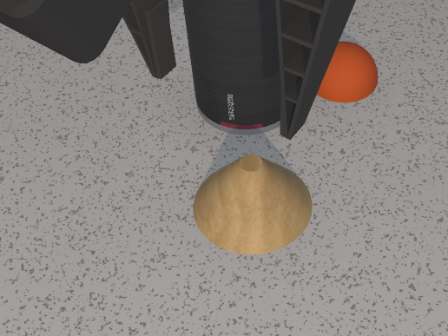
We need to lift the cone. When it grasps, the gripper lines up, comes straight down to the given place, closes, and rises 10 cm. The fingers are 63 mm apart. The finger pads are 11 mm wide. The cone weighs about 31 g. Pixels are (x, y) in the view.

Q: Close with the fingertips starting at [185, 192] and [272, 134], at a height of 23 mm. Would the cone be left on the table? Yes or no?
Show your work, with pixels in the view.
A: Way in: clear.
The fingers overlap it by 6 mm from their tips.
They meet a corner or a slope.
That's too steep for friction to hold.
Answer: Yes
